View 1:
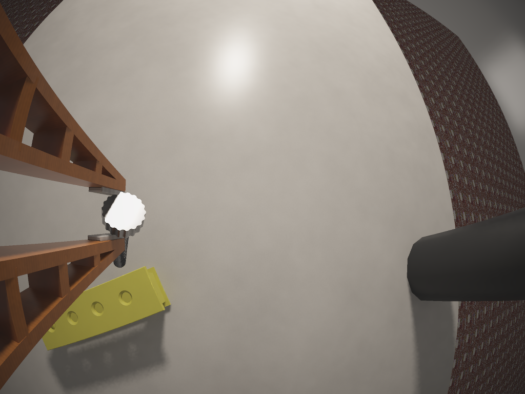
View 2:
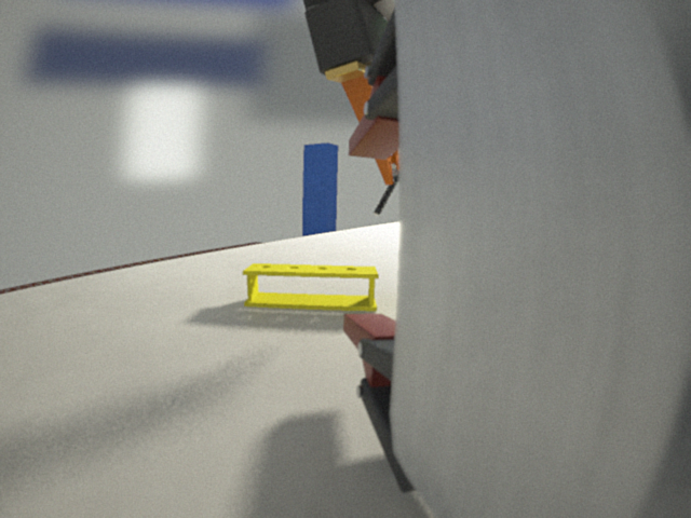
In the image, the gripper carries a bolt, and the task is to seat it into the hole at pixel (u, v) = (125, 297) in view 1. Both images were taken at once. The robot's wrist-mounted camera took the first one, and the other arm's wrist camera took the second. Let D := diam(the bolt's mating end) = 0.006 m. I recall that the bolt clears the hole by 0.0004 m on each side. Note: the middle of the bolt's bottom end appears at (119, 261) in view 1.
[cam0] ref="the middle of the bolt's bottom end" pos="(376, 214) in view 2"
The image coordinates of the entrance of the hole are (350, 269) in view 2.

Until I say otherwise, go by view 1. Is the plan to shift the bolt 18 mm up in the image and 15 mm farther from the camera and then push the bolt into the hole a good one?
No. That move goes the wrong way. Swing the bolt's rear end 19° down in the image and 25° farther from the camera, pivoting on its leading end. Shift the bolt 18 mm down in the image and 15 mm farther from the camera. Then guide it straight in.
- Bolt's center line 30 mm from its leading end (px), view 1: (122, 225)
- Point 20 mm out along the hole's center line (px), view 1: (113, 301)
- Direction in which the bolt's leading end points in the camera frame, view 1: [-0.50, 0.62, 0.61]
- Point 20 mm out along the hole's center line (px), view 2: (351, 242)
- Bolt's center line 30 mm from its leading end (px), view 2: (393, 182)
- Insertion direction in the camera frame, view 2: [-0.02, 0.98, 0.18]
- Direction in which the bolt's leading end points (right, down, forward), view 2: [-0.49, 0.87, -0.06]
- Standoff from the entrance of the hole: 40 mm
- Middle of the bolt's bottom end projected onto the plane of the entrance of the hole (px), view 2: (374, 265)
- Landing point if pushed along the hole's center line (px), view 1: (142, 264)
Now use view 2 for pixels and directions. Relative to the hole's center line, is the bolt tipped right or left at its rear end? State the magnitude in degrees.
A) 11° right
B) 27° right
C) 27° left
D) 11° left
B
